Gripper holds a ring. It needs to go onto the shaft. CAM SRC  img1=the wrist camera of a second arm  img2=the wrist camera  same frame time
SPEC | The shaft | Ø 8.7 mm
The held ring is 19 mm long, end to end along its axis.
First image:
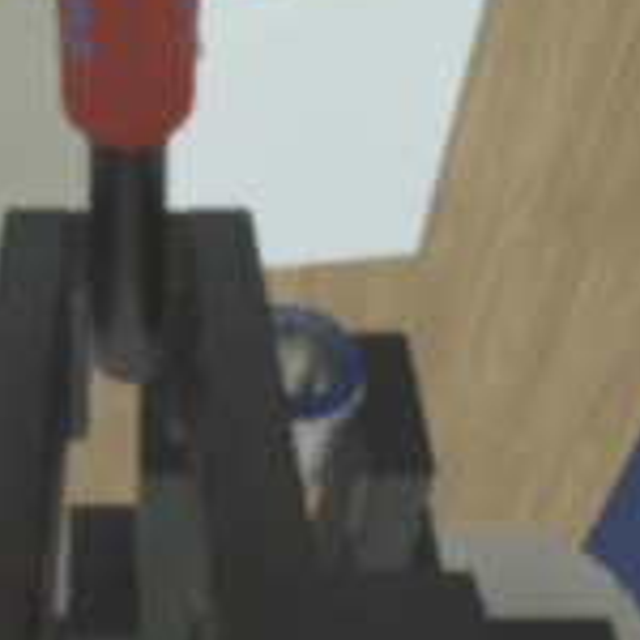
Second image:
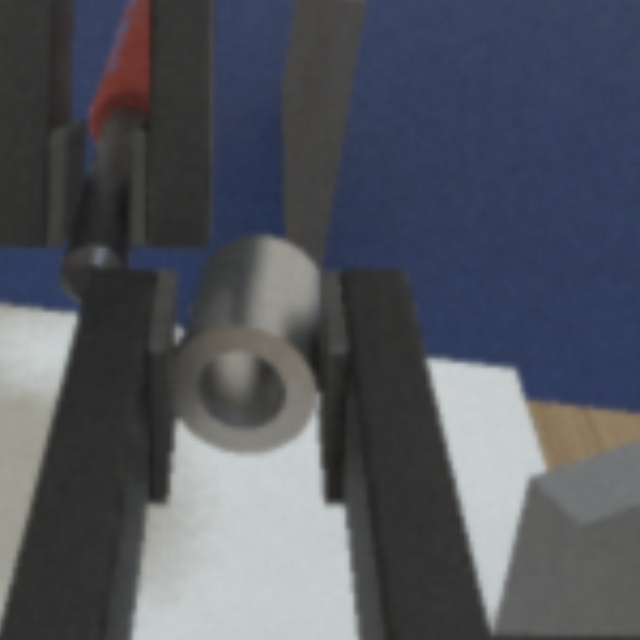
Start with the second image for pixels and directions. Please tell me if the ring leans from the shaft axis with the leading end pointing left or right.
Right

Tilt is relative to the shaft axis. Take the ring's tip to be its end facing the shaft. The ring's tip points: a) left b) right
b

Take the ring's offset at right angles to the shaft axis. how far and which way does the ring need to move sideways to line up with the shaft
22 mm left

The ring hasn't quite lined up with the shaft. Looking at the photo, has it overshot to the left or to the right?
It has overshot to the right.

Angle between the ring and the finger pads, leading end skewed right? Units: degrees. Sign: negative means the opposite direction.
6.8

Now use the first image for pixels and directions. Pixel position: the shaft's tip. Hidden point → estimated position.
[127, 358]

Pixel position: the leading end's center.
[299, 358]

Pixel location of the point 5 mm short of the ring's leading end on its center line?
[291, 380]

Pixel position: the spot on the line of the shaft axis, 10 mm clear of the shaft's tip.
[127, 401]

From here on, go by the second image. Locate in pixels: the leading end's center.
[261, 293]

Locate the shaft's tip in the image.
[91, 283]

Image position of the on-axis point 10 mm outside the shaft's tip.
[79, 330]

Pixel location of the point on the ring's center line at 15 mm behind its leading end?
[246, 367]

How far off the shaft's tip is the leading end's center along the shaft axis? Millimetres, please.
1 mm

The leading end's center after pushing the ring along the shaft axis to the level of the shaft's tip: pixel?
[260, 288]

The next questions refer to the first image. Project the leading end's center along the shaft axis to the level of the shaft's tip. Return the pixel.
[300, 353]

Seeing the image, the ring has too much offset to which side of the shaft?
The right

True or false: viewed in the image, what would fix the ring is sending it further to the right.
False
